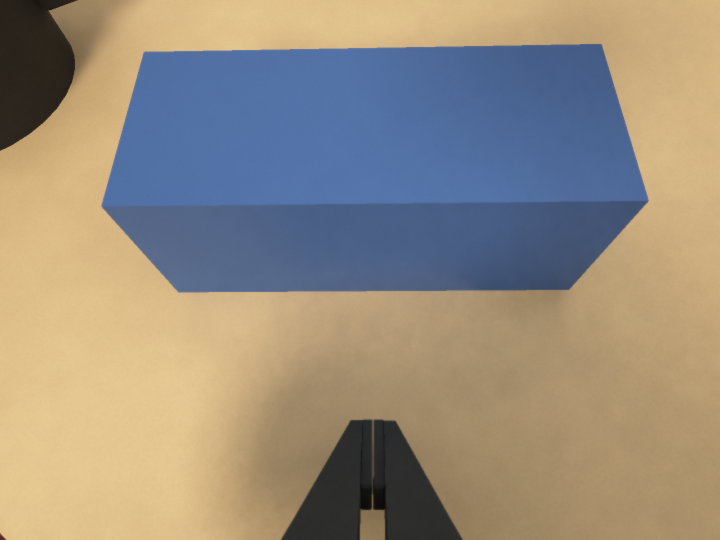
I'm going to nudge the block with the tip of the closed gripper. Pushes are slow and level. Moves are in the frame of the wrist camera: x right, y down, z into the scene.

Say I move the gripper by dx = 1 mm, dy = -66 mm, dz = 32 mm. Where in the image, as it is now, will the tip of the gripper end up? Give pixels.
[372, 186]

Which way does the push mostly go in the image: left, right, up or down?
up

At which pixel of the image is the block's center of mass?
[371, 179]

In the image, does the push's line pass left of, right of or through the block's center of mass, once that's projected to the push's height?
Through it

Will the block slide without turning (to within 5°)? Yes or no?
Yes
